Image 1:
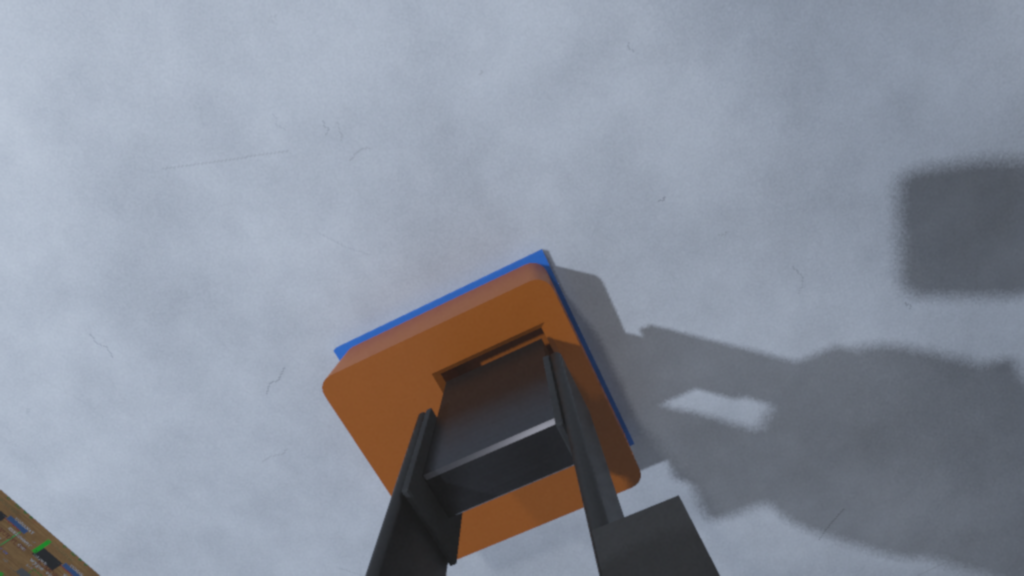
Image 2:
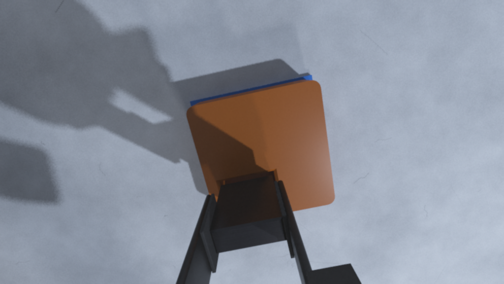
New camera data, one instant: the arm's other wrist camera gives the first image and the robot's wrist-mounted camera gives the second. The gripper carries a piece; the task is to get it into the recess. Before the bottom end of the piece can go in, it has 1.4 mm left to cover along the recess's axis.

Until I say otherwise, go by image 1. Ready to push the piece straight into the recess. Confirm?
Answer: Yes. It's lined up and straight, so guide it straight in.

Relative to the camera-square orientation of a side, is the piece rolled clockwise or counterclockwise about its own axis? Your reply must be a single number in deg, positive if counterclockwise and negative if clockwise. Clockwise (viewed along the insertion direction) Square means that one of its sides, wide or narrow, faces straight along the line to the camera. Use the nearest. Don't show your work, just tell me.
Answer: 27
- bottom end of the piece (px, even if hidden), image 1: (502, 375)
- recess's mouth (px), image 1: (500, 373)
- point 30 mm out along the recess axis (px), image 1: (500, 421)
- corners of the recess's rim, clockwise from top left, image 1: (439, 376), (541, 329), (562, 370), (462, 414)
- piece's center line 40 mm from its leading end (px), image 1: (501, 447)
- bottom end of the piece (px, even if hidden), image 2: (248, 188)
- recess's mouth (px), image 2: (249, 187)
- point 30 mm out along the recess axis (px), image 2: (249, 212)
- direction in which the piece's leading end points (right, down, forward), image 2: [-0.02, -0.27, 0.96]
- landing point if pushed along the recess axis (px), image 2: (248, 187)
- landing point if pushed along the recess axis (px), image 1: (502, 373)
